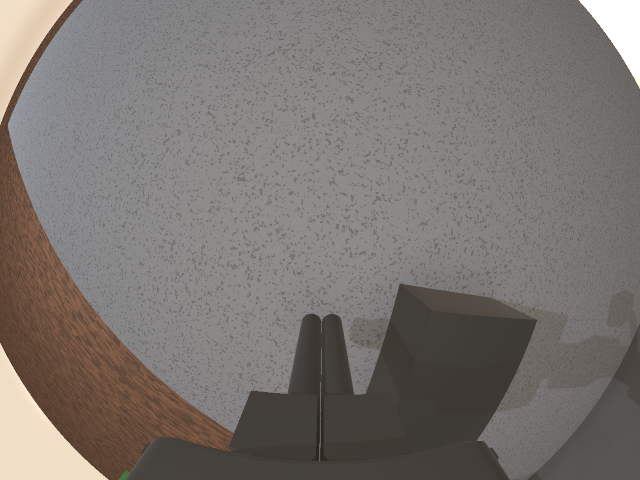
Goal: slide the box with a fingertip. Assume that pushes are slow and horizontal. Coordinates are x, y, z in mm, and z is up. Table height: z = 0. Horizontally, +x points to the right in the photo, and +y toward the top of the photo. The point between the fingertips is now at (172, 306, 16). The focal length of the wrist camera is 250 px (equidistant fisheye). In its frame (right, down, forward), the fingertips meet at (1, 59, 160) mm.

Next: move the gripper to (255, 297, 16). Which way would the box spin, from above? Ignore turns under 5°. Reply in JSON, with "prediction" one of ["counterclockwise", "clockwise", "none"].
{"prediction": "clockwise"}
